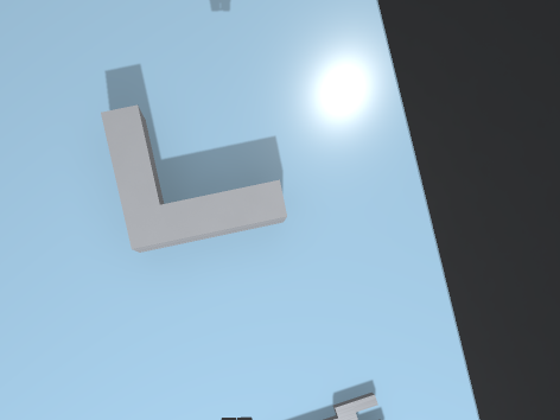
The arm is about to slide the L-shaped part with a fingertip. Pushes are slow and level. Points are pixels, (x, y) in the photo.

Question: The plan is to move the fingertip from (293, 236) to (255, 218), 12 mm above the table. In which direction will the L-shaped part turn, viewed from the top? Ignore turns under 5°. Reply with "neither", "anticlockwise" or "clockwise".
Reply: anticlockwise
